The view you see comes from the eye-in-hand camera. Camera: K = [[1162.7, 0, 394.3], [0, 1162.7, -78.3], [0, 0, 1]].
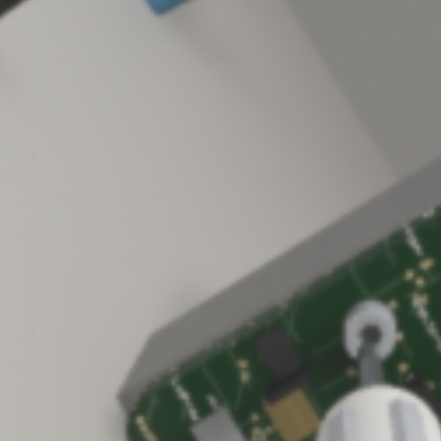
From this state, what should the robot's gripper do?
Tilt the gripped driver's rear end 2° left, pivoting on its tip. Shift the gripped driver 1.2 mm away from the camera. Then slide it straight in.
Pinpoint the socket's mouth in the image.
(369, 337)
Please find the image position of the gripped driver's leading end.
(368, 350)
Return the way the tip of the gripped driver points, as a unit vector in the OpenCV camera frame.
[-0.06, 0.03, 1.00]
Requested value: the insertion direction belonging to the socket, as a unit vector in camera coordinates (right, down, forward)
[-0.02, 0.01, 1.00]
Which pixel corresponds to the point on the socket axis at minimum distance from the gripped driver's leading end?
(369, 356)
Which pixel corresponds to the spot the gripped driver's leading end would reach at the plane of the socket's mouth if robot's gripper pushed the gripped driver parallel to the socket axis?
(368, 331)
